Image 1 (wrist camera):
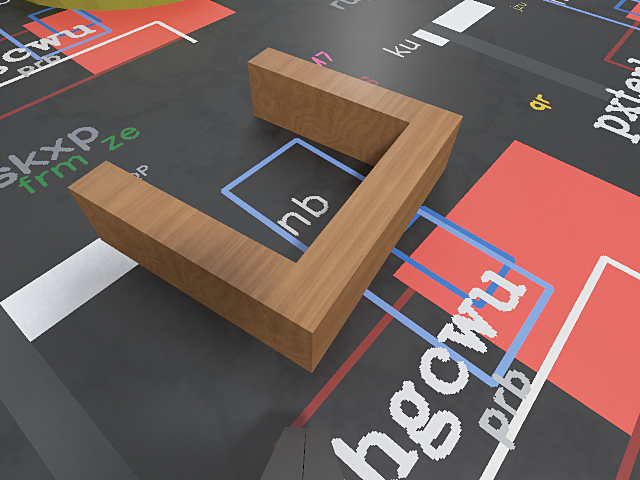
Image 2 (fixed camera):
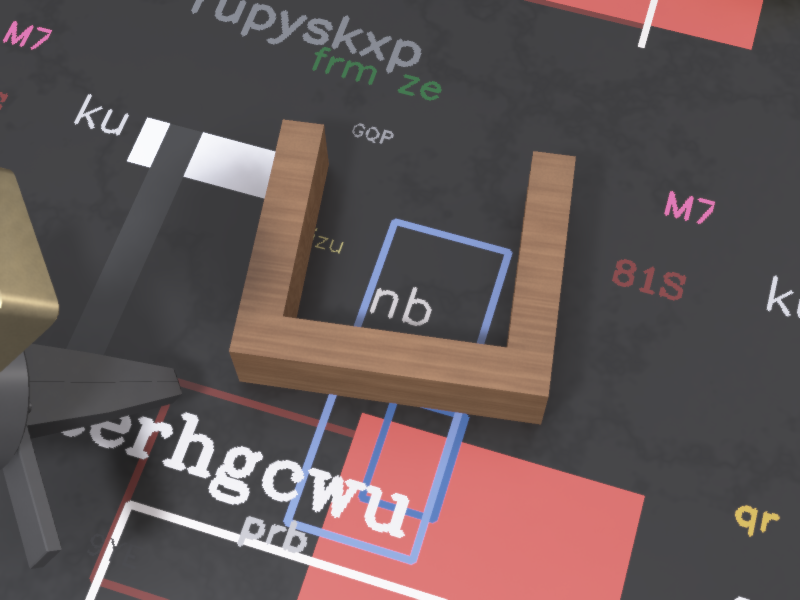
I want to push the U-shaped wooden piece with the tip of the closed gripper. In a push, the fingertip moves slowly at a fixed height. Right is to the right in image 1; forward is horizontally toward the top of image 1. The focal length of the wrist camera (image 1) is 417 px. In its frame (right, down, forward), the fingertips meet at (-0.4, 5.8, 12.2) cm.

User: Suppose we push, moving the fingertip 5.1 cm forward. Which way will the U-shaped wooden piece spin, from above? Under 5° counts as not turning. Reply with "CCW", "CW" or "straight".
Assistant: straight
